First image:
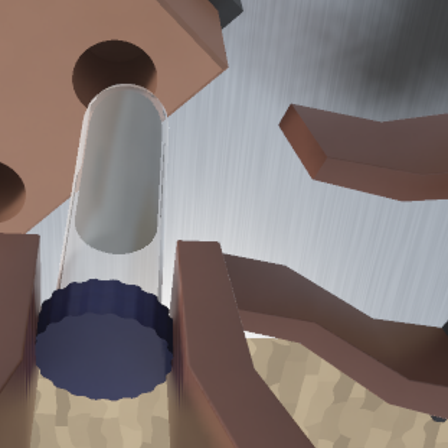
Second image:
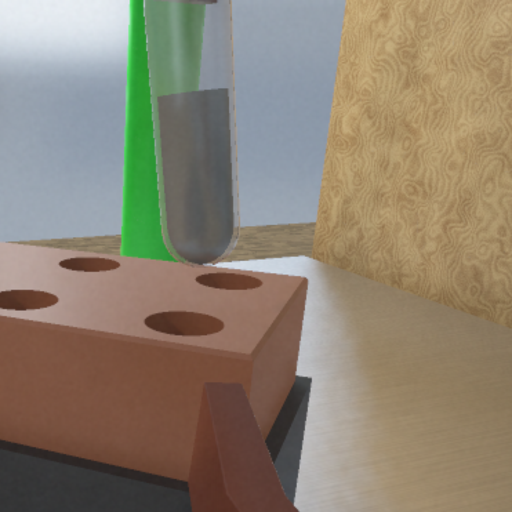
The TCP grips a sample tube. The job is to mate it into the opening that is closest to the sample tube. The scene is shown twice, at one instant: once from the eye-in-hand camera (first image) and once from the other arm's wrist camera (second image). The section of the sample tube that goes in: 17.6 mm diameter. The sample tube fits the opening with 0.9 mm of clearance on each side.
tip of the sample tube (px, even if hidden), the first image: (128, 103)
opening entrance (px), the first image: (114, 80)
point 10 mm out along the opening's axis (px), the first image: (113, 101)
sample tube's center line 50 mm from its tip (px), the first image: (110, 276)
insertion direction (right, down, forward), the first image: [0.02, -0.61, 0.79]
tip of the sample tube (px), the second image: (202, 265)
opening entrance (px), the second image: (184, 323)
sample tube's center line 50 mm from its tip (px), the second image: (188, 26)
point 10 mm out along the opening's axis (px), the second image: (186, 282)
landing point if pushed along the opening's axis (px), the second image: (198, 326)
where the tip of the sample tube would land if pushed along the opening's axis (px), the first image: (128, 72)

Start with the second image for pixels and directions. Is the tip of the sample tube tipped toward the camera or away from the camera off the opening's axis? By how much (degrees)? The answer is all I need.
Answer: away, 1.3°

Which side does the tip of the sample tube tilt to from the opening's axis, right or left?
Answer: right

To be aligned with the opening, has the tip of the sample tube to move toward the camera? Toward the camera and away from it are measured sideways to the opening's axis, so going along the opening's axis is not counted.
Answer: no

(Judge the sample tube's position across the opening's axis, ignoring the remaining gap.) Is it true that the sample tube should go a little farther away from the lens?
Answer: Yes

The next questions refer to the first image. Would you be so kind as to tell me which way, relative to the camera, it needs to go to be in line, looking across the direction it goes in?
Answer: Away from the camera

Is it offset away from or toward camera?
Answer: Toward
